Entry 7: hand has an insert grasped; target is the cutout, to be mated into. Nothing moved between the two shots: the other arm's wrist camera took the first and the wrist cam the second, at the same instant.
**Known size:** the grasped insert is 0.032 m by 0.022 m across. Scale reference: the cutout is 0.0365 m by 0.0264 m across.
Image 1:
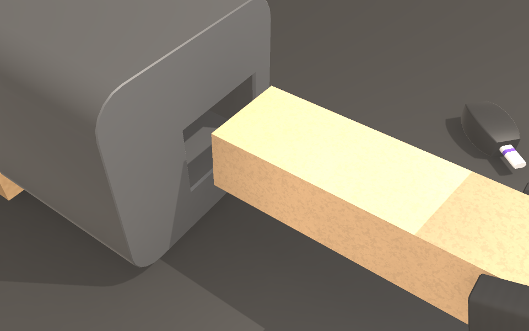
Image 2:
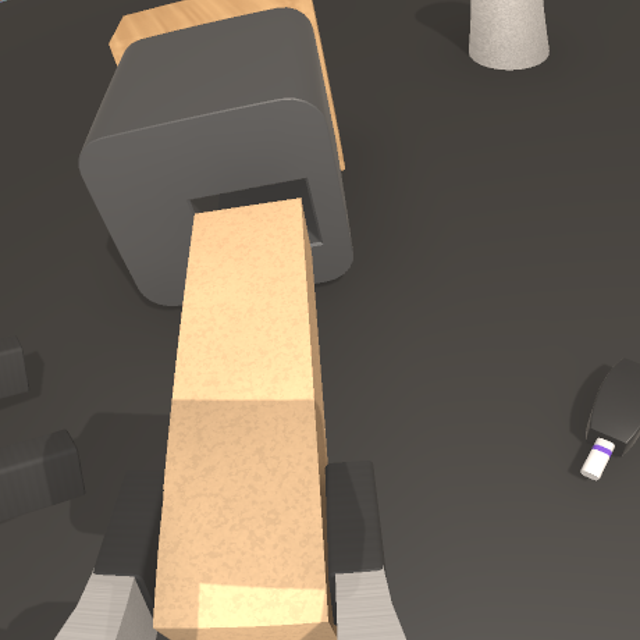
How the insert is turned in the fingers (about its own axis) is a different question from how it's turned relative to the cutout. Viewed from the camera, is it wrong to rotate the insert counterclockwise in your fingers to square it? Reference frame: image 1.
Yes
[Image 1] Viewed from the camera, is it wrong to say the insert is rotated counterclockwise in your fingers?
No
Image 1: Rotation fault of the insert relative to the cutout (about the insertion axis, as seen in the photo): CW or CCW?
CW
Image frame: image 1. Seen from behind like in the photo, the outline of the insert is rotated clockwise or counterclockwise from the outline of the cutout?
clockwise
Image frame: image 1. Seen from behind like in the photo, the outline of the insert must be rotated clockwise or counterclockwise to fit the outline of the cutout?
counterclockwise
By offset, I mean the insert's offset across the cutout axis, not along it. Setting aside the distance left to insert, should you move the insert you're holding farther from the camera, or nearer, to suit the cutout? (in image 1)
Farther
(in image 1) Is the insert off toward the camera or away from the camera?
toward the camera
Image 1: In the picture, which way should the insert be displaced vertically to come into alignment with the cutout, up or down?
Down
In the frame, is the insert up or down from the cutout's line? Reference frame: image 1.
It's up from the line in the frame.
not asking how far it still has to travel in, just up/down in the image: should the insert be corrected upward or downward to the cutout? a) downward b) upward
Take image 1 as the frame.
a
